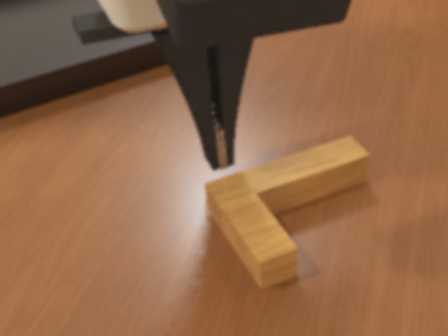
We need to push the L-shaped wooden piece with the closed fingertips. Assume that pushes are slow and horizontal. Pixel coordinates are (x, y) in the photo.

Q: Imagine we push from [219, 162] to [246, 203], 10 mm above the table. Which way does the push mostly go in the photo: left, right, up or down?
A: down

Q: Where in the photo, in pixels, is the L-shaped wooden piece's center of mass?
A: [280, 199]

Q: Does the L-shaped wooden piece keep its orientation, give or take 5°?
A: No
